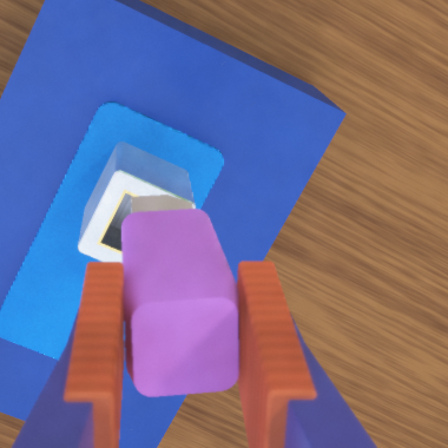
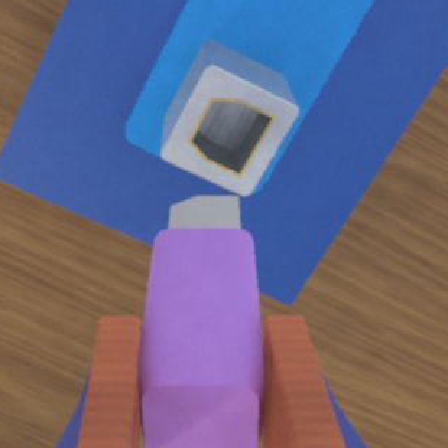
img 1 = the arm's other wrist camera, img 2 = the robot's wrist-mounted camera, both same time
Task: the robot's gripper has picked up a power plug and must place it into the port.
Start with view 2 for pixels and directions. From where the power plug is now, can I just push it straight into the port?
Not yet. Swing the power plug's rear end 2 degrees right and 4 degrees towards the camera, pivoting on its tip. Twist it 28 degrees clockwise, as seen from its rear end. Move the power plug 7.7 mm right and 11.8 mm towards the camera. Then guide it straight in.
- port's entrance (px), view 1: (136, 228)
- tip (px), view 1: (162, 227)
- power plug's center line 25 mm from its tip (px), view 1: (170, 269)
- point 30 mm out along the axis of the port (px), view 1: (136, 280)
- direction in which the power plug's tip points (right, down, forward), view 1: [-0.09, -0.16, 0.98]
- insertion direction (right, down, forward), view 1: [-0.06, -0.23, 0.97]
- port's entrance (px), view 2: (229, 133)
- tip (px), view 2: (204, 227)
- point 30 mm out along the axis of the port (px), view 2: (236, 184)
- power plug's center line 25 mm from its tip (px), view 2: (203, 299)
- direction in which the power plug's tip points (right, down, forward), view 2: [0.02, -0.43, 0.90]
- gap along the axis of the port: 26.5 mm
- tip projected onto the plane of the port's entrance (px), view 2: (202, 178)
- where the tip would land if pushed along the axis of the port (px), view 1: (158, 187)
